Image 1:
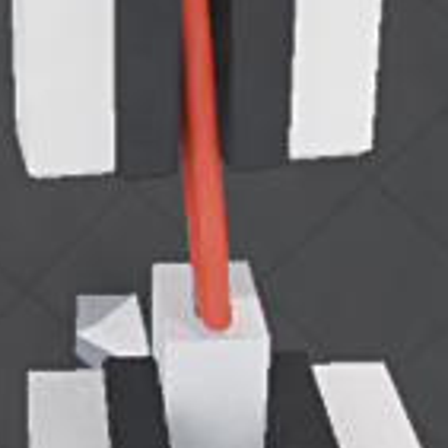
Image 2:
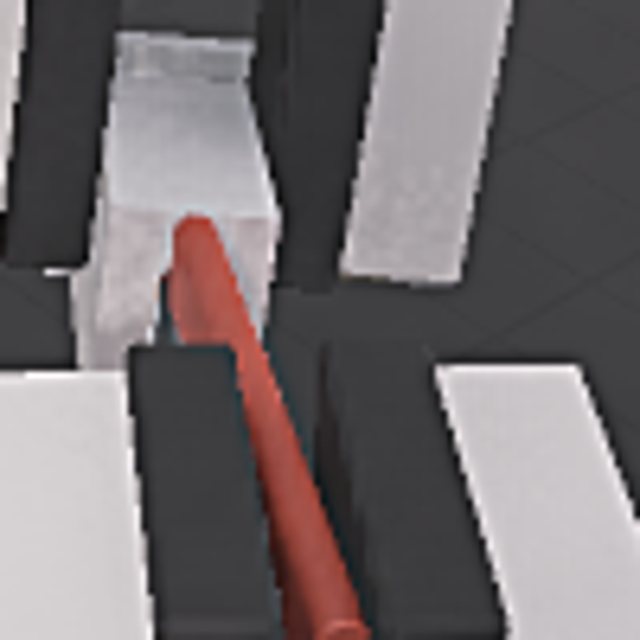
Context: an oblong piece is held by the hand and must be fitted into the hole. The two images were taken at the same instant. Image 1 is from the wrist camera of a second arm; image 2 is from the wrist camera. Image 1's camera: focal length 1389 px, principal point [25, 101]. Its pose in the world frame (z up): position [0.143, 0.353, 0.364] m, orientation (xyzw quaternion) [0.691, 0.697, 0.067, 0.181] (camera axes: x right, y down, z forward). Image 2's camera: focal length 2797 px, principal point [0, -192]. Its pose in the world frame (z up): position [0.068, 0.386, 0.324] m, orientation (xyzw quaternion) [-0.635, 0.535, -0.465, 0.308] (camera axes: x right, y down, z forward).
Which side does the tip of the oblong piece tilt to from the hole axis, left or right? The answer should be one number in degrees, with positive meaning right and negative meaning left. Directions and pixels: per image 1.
+5.5
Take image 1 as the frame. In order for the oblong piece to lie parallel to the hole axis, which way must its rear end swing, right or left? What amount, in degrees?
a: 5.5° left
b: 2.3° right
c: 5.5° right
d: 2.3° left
c
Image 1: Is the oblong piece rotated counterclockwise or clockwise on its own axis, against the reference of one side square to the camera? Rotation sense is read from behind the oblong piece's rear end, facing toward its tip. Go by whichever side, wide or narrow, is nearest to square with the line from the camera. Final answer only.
counterclockwise
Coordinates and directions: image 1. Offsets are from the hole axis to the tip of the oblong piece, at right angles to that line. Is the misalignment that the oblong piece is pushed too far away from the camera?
No
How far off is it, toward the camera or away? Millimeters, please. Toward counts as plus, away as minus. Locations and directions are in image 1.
+4.4 mm
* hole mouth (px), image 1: [208, 300]
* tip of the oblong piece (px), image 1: [213, 313]
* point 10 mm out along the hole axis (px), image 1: [210, 214]
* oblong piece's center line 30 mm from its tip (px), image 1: [189, 33]
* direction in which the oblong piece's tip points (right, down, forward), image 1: [0.12, 0.91, 0.39]
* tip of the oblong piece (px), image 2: [193, 266]
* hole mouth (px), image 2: [180, 321]
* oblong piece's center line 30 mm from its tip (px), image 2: [300, 570]
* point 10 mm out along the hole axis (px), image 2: [195, 408]
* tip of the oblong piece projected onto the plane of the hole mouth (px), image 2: [191, 256]
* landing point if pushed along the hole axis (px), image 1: [212, 324]
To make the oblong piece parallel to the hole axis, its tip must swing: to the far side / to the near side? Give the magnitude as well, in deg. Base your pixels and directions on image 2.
far side, 2.4°
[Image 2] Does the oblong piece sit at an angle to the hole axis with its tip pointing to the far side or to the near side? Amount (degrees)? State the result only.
near side, 2.4°
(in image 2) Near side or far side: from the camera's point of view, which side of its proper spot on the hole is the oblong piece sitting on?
Near side
